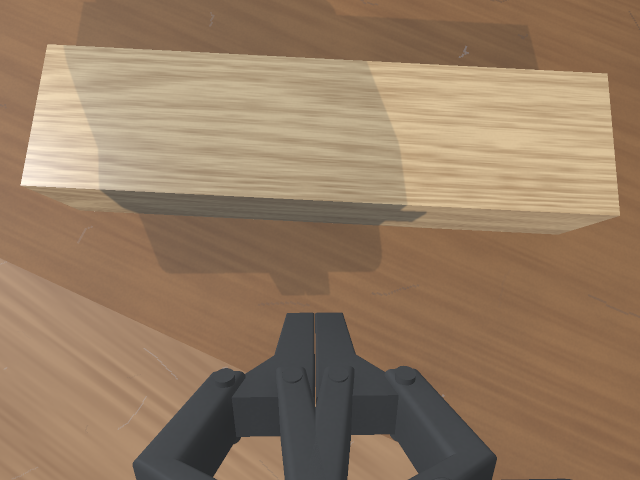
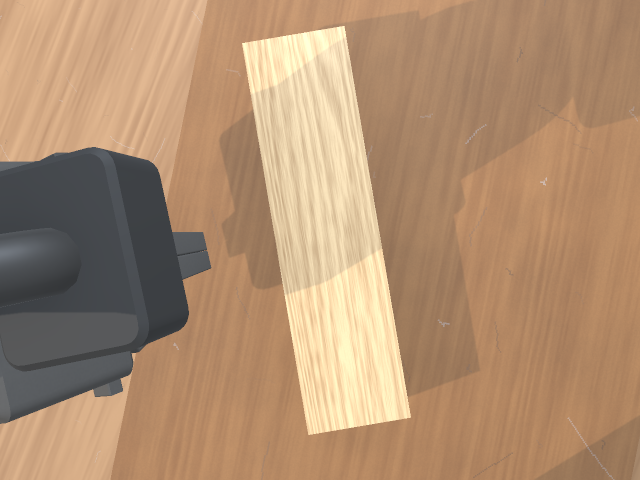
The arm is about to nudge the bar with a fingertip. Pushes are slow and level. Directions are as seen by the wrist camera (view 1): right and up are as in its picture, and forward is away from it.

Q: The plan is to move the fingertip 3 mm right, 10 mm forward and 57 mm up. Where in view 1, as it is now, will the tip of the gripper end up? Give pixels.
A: (325, 148)

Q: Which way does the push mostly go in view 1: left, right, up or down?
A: up

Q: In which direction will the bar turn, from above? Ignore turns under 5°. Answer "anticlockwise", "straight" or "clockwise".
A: straight

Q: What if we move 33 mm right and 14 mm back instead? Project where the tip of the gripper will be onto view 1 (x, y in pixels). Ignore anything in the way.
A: (438, 341)

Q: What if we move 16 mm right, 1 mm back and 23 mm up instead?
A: (369, 254)

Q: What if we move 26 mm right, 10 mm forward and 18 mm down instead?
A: (395, 376)

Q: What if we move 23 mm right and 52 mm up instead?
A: (393, 156)
